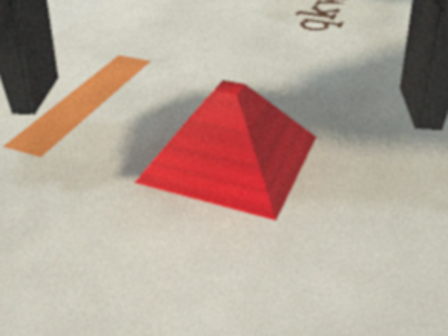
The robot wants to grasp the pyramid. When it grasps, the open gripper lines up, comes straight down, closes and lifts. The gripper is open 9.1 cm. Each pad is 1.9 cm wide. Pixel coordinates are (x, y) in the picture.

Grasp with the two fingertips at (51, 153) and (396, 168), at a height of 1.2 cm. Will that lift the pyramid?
No.
